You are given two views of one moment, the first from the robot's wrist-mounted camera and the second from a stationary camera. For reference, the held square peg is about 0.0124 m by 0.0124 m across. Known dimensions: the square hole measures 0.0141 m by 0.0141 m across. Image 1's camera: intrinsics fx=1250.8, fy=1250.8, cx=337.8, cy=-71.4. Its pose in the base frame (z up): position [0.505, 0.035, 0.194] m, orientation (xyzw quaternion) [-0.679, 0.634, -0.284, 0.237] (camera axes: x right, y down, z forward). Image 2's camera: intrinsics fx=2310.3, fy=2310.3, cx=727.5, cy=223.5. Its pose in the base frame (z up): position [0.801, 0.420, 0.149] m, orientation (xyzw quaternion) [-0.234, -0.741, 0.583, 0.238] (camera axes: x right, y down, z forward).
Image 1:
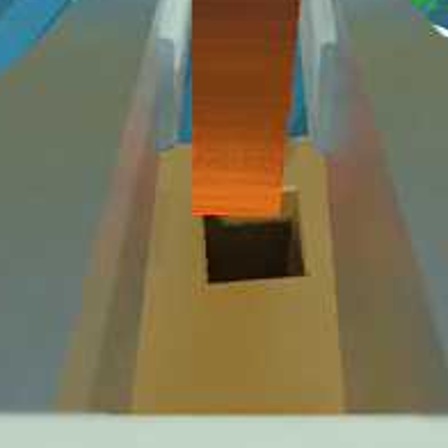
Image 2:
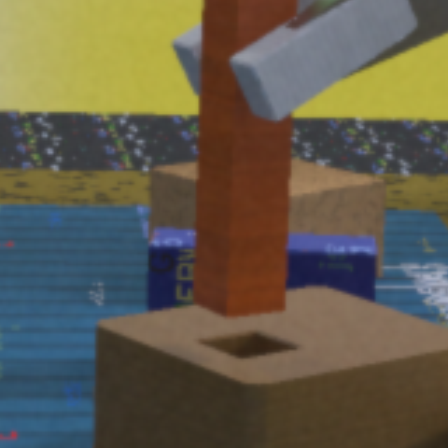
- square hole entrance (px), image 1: [252, 233]
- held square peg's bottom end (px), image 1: [236, 177]
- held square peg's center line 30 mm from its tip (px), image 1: [242, 51]
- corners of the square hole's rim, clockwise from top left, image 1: [202, 195], [295, 188], [305, 273], [208, 281]
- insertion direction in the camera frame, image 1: [-0.09, 0.68, 0.73]
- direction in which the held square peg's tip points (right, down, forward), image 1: [-0.09, 0.68, 0.73]
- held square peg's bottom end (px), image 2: [238, 307]
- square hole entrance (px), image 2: [249, 344]
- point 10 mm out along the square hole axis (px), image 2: [251, 293]
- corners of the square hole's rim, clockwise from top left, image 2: [196, 340], [256, 330], [302, 347], [241, 358]
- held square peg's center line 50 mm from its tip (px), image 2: [248, 42]
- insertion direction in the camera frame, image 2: [-0.08, 0.97, 0.21]
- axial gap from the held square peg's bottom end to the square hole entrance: 8 mm
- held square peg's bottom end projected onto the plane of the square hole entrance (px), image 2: [237, 350]
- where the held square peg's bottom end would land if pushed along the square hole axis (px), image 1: [235, 207]
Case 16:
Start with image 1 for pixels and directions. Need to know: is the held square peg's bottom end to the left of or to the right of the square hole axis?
left
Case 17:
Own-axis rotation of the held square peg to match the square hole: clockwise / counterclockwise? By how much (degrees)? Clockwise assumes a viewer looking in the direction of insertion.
counterclockwise, 6°
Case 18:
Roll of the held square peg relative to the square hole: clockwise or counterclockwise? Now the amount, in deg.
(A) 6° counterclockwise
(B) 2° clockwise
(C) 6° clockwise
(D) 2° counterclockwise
C
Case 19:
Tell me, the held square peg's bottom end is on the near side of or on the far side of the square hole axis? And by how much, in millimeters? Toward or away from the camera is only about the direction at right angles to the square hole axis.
far side, 4 mm
